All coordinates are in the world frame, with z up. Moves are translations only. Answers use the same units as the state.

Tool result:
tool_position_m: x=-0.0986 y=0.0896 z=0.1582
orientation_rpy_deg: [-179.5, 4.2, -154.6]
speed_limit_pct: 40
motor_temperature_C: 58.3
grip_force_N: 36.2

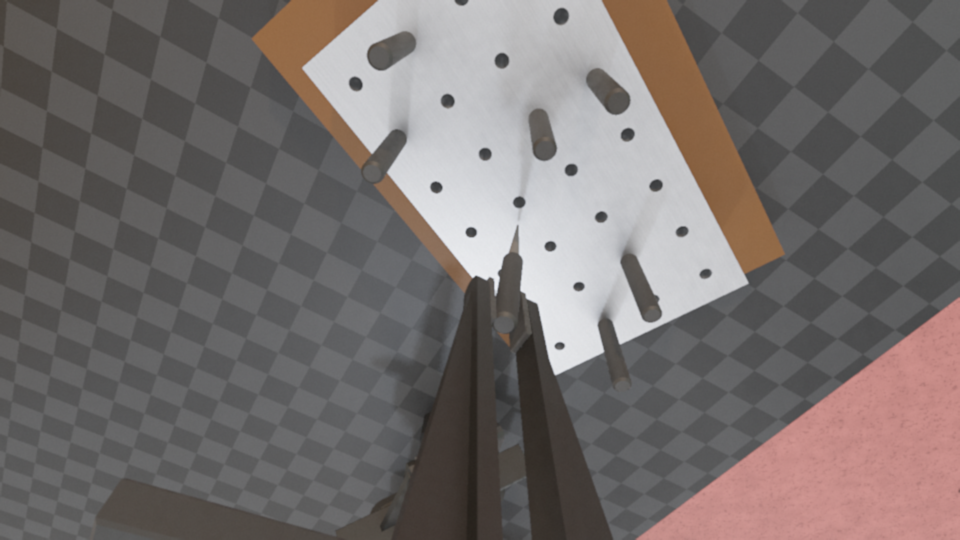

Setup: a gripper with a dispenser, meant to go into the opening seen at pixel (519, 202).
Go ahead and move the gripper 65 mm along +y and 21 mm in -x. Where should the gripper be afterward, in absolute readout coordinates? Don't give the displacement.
x=-0.1196 y=0.1546 z=0.1582
